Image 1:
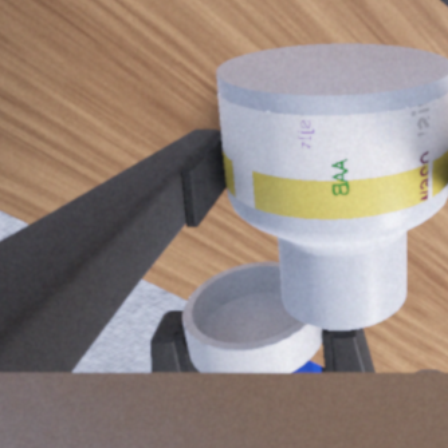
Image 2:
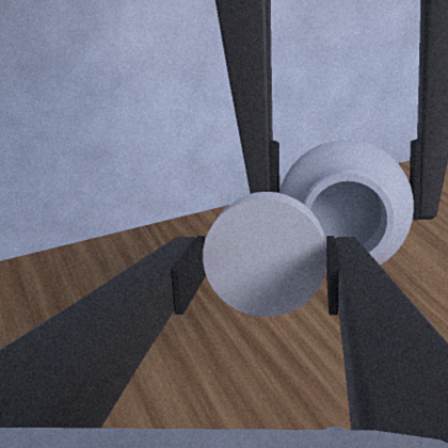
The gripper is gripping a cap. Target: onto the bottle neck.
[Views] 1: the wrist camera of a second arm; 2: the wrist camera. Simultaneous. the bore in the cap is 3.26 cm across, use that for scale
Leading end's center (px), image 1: (253, 301)
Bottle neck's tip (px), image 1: (344, 294)
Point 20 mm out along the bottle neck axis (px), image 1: (346, 358)
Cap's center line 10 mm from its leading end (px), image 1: (257, 329)
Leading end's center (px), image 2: (268, 248)
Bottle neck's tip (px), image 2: (347, 220)
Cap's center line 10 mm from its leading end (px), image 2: (265, 258)
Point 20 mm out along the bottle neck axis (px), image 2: (350, 230)
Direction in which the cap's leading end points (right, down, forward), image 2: [0.02, -0.30, 0.96]
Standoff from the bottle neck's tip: 7.5 mm
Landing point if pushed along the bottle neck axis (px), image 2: (270, 244)
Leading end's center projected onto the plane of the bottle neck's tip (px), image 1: (251, 277)
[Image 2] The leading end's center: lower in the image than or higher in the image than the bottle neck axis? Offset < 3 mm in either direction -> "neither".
Lower
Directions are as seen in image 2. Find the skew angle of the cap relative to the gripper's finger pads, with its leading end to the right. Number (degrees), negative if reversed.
0
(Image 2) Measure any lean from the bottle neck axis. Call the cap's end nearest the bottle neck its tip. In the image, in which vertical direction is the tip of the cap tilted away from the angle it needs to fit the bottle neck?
Up
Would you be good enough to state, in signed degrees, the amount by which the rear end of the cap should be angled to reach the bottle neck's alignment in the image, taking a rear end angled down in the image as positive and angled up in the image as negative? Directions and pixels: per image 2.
-6°
